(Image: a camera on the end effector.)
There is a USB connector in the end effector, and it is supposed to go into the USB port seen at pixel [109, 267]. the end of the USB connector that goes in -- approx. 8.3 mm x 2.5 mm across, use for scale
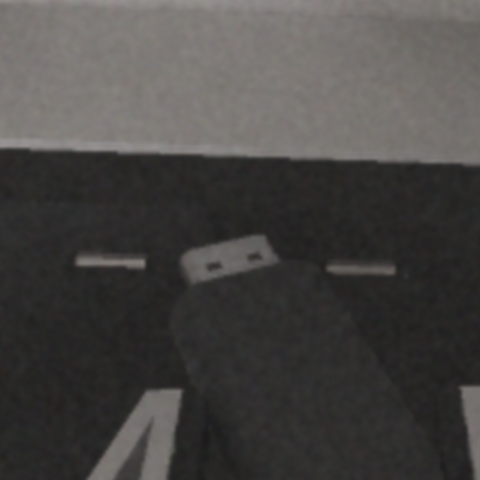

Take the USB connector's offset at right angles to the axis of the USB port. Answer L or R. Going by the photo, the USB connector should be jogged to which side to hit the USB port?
L
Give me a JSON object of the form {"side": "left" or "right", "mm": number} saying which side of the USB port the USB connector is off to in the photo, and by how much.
{"side": "right", "mm": 10.1}
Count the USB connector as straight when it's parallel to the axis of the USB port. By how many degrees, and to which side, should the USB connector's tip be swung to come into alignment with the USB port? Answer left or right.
19.8 degrees, right
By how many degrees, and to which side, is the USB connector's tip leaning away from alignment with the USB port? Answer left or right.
19.8 degrees, left
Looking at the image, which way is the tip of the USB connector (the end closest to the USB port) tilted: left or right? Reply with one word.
left
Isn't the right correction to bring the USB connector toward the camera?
No
